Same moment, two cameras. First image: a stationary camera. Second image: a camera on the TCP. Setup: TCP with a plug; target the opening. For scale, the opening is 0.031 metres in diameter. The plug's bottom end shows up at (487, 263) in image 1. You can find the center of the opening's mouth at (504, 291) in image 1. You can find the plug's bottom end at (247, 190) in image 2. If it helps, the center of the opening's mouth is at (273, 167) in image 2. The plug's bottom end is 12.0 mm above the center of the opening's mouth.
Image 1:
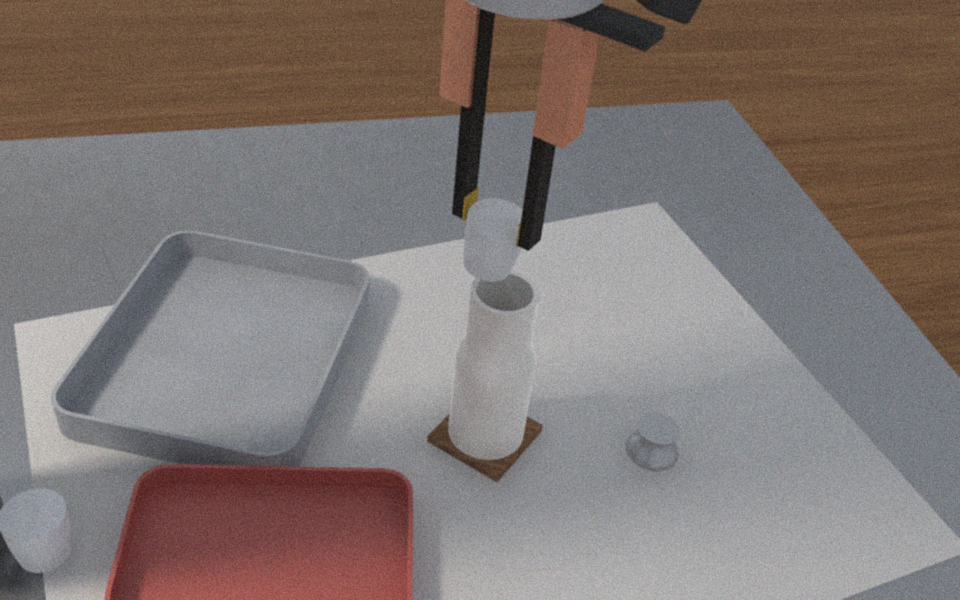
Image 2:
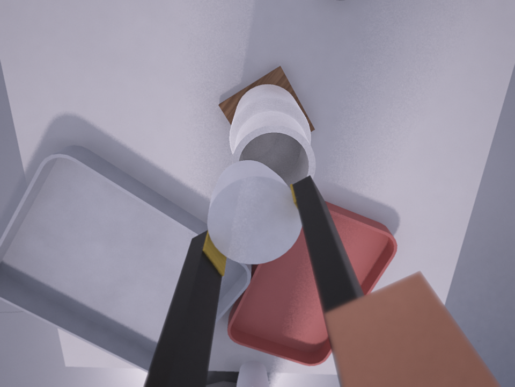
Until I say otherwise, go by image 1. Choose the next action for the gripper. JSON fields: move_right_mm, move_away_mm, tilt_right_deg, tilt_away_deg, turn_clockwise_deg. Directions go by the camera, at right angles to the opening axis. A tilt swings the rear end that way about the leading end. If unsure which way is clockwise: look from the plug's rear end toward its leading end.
{"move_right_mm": 11.0, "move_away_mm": -6.5, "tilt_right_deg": -6, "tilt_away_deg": 4, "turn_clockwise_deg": 0}
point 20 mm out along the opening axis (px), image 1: (508, 262)
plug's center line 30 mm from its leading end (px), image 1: (498, 221)
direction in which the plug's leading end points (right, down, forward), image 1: [-0.18, 0.69, 0.71]
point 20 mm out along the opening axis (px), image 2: (275, 183)
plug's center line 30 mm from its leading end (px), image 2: (255, 219)
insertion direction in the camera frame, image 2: [0.00, -0.38, 0.92]
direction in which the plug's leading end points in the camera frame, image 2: [-0.11, -0.34, 0.93]
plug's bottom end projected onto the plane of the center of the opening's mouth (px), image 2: (248, 180)
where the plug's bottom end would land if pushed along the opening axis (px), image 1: (485, 281)

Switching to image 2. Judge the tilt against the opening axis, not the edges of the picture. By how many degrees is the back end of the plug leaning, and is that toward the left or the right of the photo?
6°, toward the right.

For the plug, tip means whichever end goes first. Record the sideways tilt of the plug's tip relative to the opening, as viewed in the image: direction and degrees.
Left, 6°
